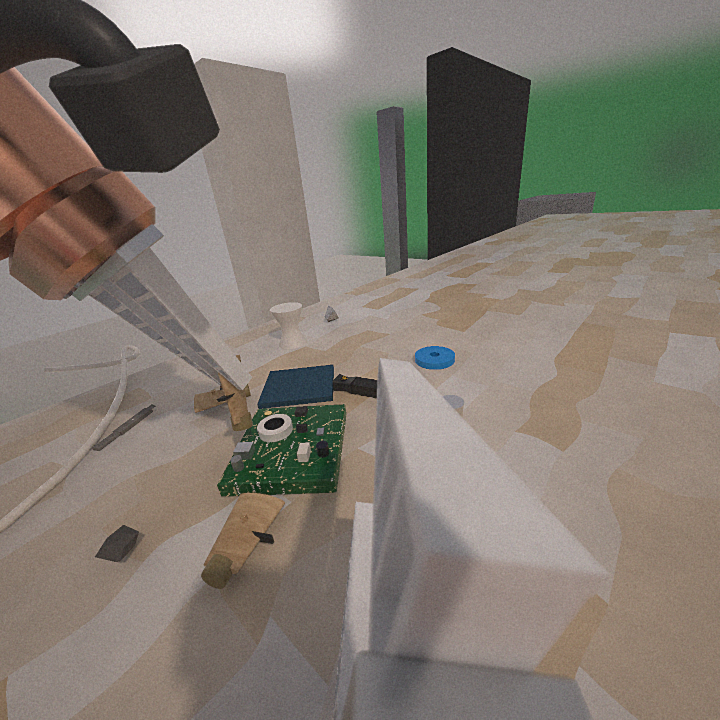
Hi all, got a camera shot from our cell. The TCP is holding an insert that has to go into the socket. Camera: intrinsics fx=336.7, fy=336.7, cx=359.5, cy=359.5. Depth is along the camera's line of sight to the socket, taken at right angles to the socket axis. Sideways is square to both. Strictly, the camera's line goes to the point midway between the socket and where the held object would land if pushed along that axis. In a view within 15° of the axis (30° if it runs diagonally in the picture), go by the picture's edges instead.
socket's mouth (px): [274, 423]
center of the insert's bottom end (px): [243, 427]
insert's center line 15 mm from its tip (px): [238, 406]
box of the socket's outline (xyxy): [263, 417, 284, 430]
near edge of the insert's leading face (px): [243, 430]
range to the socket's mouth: 25.8 cm
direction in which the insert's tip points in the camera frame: [0.16, 0.98, 0.14]
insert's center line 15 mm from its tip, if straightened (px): [237, 409]
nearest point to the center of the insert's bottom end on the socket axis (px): [270, 410]
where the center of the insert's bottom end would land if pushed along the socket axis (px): [247, 441]
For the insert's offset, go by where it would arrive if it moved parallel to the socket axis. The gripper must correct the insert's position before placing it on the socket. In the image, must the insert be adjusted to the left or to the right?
To the right
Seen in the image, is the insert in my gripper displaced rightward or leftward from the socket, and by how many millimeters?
Leftward, 20 mm
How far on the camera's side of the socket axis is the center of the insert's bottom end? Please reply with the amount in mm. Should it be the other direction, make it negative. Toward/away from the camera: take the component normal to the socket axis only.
+11
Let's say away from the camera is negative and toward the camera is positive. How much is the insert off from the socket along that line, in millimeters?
+11 mm
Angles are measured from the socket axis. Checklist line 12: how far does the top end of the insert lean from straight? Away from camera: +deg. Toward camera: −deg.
18.5°
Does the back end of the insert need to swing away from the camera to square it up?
No
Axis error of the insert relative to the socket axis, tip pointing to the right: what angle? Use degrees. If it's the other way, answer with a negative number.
-3.7
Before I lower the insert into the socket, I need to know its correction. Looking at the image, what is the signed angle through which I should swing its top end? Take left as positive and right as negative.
3.7°
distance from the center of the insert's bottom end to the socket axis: 23 mm
